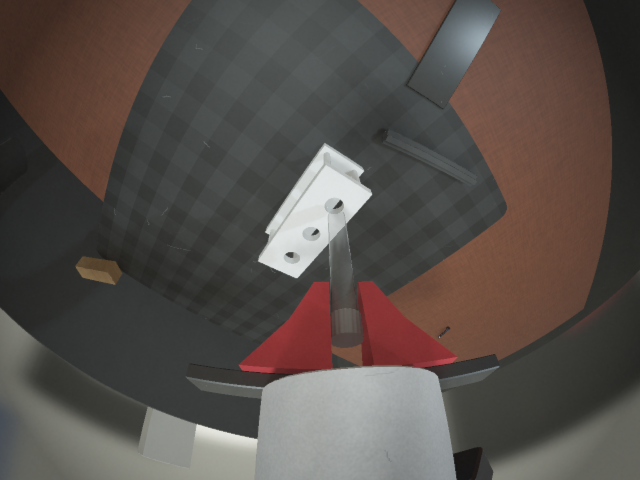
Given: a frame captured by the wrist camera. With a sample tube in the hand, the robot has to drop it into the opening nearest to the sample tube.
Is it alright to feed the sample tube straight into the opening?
Yes. It's lined up and straight, so slide it straight in.
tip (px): [336, 216]
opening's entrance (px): [334, 206]
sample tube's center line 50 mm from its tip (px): [341, 276]
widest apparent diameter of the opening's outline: 20 px
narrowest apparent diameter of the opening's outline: 16 px
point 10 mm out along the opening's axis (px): [335, 214]
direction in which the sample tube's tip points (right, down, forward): [0.00, -0.64, 0.77]
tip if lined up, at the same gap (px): [335, 215]
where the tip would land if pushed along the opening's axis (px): [335, 206]
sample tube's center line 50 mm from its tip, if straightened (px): [341, 276]
